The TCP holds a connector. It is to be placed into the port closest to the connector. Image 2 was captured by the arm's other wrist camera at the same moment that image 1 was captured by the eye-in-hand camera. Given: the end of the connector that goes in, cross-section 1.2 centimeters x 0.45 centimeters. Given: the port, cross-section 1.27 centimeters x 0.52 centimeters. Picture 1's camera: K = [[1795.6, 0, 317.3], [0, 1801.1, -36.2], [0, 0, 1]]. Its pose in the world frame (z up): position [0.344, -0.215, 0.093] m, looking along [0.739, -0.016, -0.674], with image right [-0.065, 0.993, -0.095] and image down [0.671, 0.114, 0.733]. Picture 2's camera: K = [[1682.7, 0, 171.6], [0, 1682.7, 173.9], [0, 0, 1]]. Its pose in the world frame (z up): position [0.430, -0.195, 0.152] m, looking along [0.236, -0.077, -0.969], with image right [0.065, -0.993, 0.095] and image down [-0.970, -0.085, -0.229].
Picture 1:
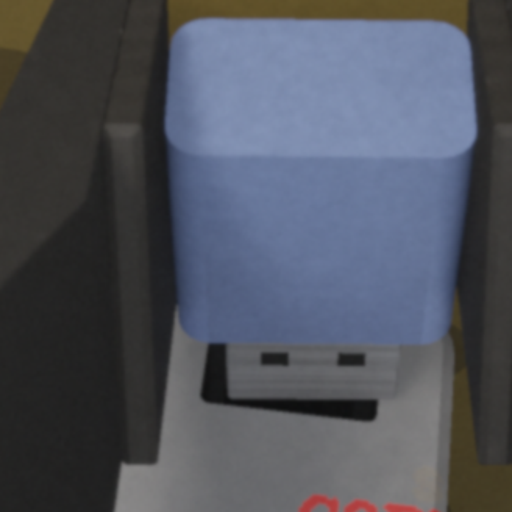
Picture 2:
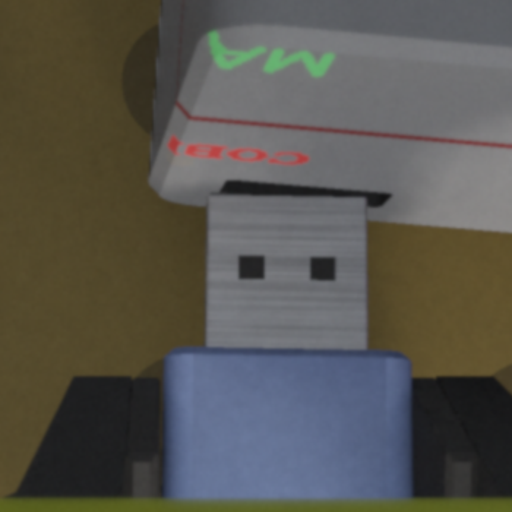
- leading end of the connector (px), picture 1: [311, 372]
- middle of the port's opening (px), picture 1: [291, 379]
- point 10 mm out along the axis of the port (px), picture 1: [299, 306]
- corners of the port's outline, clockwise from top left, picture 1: [208, 337], [382, 358], [376, 423], [198, 402]
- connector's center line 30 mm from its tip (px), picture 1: [319, 115]
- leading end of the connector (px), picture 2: [285, 199]
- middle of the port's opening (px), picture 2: [304, 193]
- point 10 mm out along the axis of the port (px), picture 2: [298, 324]
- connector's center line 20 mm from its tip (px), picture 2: [284, 464]
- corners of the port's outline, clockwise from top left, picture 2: [226, 179], [394, 193], [379, 208], [217, 194]
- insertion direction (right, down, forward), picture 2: [0.07, -0.97, 0.24]
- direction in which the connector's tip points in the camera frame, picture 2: [0.02, -0.97, 0.23]
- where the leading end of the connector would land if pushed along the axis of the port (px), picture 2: [285, 193]
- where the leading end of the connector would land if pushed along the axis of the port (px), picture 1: [311, 375]
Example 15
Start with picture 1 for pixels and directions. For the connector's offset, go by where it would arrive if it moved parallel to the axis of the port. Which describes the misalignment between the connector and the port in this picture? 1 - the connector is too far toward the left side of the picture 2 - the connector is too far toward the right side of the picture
2
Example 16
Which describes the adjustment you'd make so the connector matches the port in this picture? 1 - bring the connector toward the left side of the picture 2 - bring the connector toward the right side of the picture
1
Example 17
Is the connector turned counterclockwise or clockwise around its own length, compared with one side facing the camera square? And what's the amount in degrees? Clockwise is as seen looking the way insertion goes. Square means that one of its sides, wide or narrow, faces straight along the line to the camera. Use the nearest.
counterclockwise, 2 degrees
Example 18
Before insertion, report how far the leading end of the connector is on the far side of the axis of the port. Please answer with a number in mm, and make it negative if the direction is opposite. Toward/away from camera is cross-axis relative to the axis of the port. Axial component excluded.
0.5
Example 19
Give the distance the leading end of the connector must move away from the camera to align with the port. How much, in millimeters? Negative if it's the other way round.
-0.5
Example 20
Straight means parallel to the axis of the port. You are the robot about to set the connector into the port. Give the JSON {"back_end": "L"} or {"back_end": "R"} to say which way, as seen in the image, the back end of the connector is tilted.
{"back_end": "L"}
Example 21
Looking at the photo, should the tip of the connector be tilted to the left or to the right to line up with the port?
To the left.
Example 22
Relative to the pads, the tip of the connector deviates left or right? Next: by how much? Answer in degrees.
left, 1 degree
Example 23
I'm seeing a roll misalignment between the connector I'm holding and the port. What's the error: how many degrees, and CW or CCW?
6° CCW
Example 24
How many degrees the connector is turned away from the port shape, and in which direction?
6° counterclockwise
